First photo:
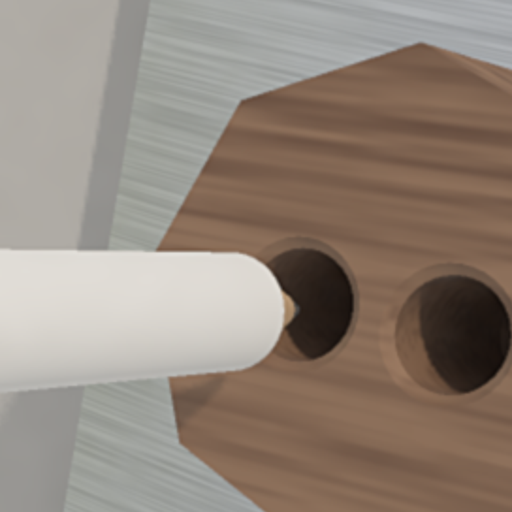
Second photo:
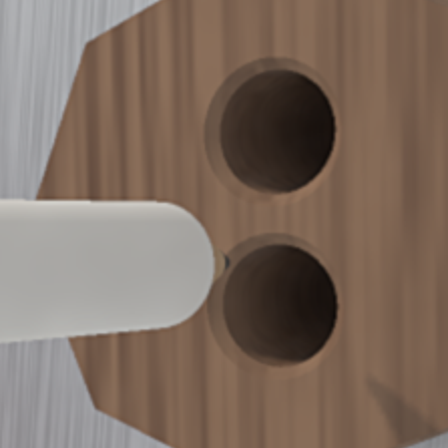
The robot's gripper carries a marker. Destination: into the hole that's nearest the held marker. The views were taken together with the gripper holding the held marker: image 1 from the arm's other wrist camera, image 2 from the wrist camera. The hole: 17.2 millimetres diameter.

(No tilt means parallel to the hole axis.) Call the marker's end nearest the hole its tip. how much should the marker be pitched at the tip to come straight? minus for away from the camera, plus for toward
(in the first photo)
+2°
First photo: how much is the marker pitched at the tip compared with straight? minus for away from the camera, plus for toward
-2°
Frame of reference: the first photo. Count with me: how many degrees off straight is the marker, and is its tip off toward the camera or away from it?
2 degrees, away from the camera.
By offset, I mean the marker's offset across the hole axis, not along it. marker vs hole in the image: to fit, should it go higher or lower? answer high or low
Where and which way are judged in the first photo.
high
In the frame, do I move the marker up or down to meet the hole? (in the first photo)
up
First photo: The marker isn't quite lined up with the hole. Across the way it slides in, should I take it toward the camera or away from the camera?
away
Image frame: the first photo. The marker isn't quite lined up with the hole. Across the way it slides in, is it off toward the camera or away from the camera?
toward
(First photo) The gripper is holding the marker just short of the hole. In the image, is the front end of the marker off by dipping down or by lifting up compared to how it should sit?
up
